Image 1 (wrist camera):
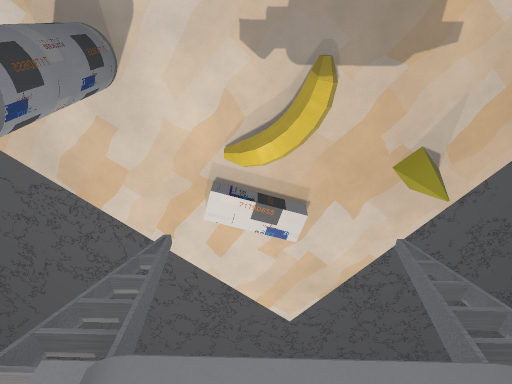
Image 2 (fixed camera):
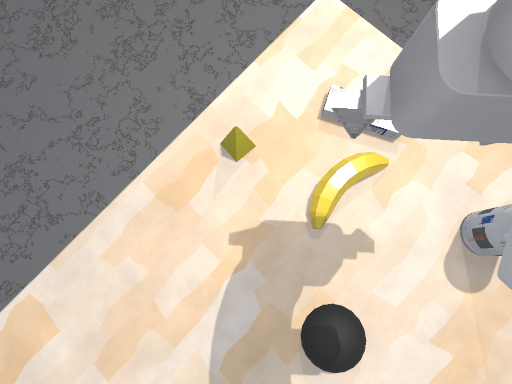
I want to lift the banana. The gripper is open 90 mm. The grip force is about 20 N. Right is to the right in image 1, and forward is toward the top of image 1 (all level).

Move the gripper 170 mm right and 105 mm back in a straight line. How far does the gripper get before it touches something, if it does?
All the way
